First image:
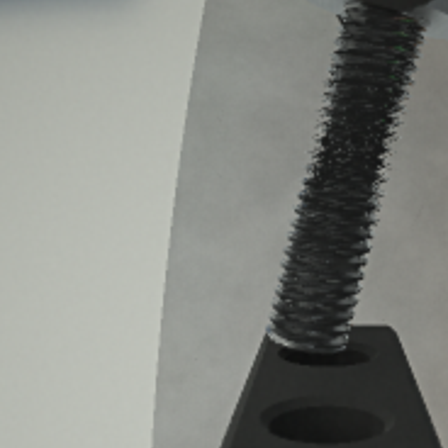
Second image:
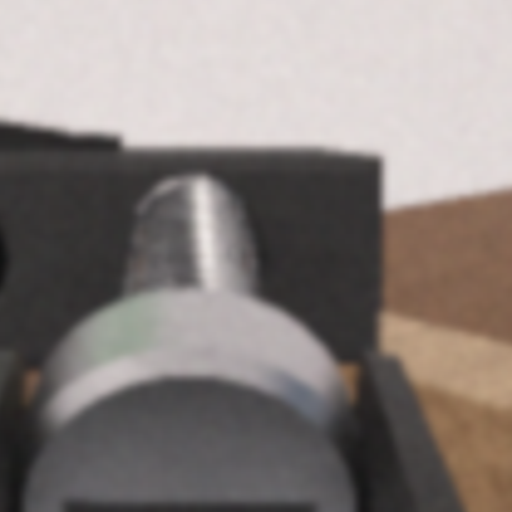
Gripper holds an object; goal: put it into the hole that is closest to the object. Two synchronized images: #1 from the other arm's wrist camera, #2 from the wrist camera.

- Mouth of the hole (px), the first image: (328, 352)
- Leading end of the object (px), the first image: (305, 340)
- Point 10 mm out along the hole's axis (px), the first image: (328, 300)
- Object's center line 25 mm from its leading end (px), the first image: (336, 210)
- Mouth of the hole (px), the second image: (200, 260)
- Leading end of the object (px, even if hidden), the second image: (192, 230)
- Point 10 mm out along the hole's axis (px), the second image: (205, 268)
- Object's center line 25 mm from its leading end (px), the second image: (191, 297)
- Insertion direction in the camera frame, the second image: [-0.04, -0.09, 1.00]
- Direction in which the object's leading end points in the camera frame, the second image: [0.02, -0.32, 0.95]
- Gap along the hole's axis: 3 mm
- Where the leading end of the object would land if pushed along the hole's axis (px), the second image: (190, 229)
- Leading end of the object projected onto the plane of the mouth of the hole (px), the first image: (305, 354)

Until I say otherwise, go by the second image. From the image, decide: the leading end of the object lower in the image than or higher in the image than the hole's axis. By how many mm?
4 mm higher

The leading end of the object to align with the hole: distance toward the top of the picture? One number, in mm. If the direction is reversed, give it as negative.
-4

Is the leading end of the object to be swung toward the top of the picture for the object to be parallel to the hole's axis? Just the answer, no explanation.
No

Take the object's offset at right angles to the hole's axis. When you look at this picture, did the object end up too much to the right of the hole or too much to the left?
left

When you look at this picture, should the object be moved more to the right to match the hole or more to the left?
right

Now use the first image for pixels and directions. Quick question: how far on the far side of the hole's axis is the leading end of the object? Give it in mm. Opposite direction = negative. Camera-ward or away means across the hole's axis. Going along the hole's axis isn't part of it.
-1

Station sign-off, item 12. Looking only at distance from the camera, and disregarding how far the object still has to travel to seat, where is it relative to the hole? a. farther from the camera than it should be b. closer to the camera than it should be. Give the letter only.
b
